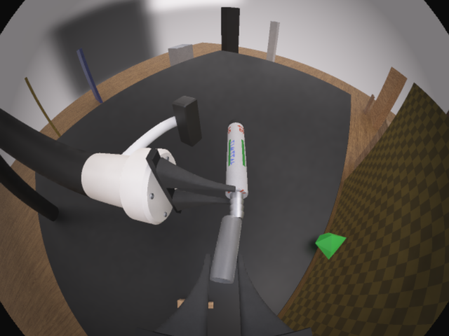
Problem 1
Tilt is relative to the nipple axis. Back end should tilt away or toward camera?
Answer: away
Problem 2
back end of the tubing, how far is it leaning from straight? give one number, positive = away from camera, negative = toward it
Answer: -13.3°
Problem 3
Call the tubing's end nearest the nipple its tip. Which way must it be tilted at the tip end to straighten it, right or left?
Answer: left
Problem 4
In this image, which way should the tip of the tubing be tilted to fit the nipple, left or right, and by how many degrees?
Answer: Left, 6.8 degrees
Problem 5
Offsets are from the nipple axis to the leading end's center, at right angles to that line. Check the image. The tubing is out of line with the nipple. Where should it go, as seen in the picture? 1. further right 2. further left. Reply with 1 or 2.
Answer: 1
